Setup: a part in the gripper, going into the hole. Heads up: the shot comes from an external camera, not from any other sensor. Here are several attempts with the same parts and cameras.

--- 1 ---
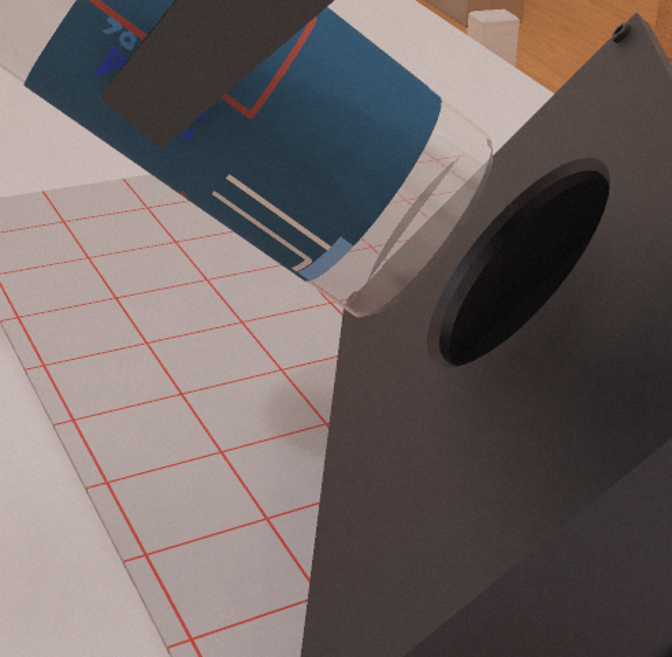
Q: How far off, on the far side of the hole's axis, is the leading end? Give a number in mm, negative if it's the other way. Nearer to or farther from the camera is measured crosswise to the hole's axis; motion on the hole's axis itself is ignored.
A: 3

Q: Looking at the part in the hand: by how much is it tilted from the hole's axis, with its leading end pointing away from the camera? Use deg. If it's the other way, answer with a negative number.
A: -1

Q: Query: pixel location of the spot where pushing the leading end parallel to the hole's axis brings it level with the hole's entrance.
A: (489, 281)

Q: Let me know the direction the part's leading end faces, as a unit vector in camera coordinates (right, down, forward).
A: [0.77, 0.55, 0.32]

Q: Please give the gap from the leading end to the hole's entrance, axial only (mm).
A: 19 mm

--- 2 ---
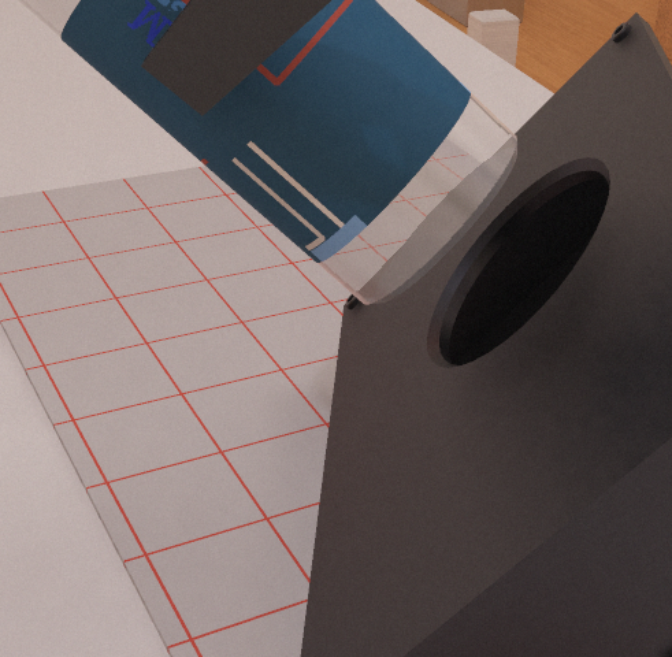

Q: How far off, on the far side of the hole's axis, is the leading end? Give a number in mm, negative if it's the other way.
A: 2

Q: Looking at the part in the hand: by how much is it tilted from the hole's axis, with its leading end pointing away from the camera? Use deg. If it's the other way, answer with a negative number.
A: -6

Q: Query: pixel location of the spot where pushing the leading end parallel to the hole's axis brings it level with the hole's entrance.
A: (501, 271)

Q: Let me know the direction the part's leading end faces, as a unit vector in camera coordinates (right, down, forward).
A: [0.73, 0.64, 0.25]

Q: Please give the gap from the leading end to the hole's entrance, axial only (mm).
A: 17 mm

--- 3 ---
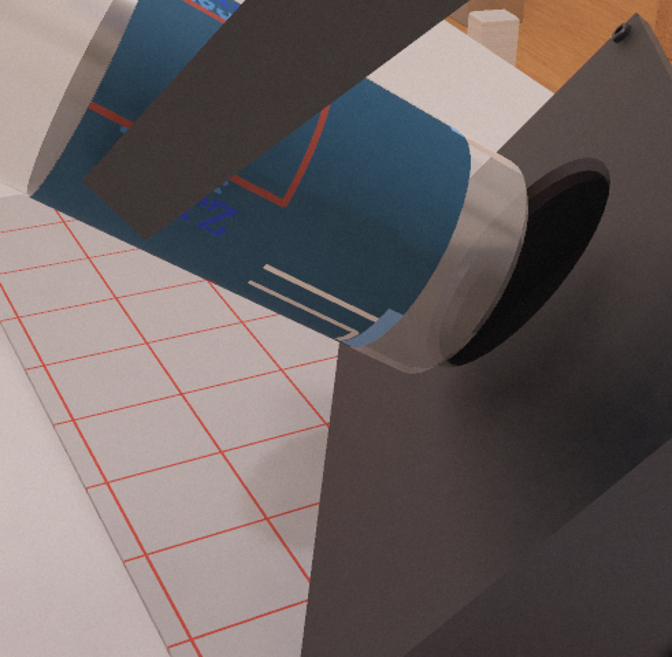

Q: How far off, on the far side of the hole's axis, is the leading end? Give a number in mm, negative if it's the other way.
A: -11

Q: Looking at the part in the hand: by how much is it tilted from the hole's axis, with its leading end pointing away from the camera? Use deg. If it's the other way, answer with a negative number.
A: 6

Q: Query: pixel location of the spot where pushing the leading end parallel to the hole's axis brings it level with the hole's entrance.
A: (503, 303)

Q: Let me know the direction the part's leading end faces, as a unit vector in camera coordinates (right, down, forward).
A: [0.81, 0.40, 0.42]

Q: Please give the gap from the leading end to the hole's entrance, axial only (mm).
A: 12 mm

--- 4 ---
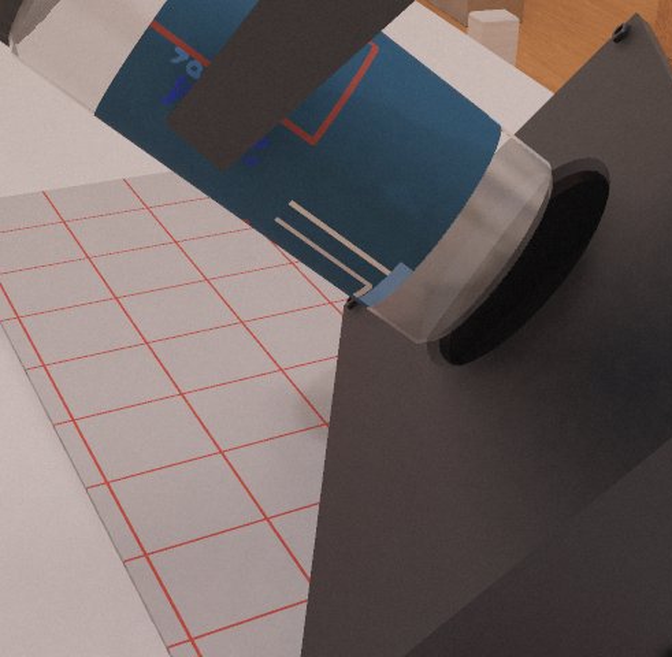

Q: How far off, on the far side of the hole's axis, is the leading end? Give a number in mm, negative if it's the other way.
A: 0

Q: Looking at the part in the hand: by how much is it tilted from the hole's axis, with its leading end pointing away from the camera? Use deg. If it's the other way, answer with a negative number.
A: -5

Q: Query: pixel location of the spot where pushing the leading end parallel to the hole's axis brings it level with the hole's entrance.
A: (504, 271)

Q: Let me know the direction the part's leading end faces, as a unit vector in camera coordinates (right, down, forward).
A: [0.79, 0.56, 0.25]

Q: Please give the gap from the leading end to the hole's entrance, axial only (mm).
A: 6 mm
